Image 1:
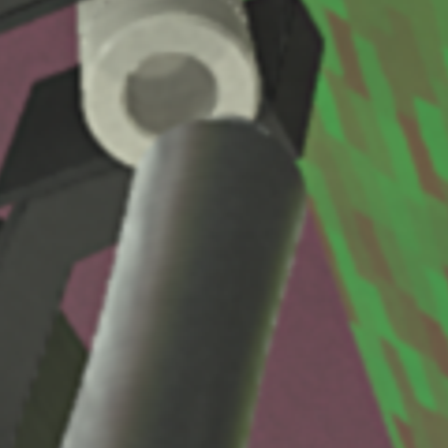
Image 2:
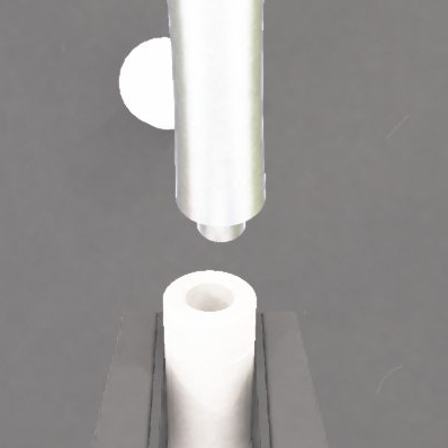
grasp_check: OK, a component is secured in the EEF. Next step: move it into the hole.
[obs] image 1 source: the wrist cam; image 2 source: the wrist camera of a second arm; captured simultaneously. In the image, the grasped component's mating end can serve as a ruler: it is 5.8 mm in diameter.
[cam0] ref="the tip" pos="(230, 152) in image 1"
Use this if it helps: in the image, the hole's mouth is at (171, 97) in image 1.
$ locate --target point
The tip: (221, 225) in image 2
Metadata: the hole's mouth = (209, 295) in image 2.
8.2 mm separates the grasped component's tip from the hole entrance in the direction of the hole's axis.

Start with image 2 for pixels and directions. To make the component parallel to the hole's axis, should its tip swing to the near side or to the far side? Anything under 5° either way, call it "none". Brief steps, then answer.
If it were straight, the component would be seen about 60° from end-on
It's seen about 47° from end-on
Its back end leans 60 - 47 = 13° to the near side, so its tip points to the far side
Answer: Near side
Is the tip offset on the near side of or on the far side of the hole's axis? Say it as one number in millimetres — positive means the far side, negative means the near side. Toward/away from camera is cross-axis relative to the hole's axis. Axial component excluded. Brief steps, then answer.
Image 2: tip at (221, 225), hole at (209, 295)
Image 1: tip at (230, 152), hole at (171, 97)
Let g be the gap along the axis, d the offset away from image 2's camera, and s the offset to the right in image 2
s ≈ 1.4 mm
In image 2 it looks 8.3 mm out along the axis: 0.81 g + 0.58 d - 0.01 s = 8.3
In image 1 it looks 3.1 mm across the axis (right is positive): 0.94 d + 0.34 s = 3.1
Solving: g = 8.3 mm, d = 2.8 mm
Answer: 2.8
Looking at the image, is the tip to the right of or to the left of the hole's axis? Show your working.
Tip at (221, 225), hole at (209, 295)
Gap along the axis ≈ 8.2 mm
Pushed straight in, it lands at (220, 282)
Its miss has a component of 11.3 px right
Scale that way ≈ 8.06 px/mm
Offset = 11.3 / 8.06 = 1.4 mm
Answer: Right
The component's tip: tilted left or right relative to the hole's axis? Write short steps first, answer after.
Tip at (221, 225)
20 mm back along its center line: (217, 84)
If it were straight, that would be at (222, 66)
The difference has a component of 5.2 px left
At about 9.42 px/mm, that's 5.2 / 9.42 = 0.6 mm
Its back end leans asin(0.6 / 20) = 2° that way, so its tip points right
Answer: Right
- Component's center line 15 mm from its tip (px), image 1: (195, 289)
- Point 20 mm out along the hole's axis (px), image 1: (193, 248)
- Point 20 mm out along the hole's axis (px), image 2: (209, 145)
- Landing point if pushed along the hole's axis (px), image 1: (220, 95)
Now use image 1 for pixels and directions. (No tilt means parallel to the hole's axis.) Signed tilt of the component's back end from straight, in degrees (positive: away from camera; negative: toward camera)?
+3°
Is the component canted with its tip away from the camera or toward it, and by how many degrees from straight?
Tip toward the camera, 3°
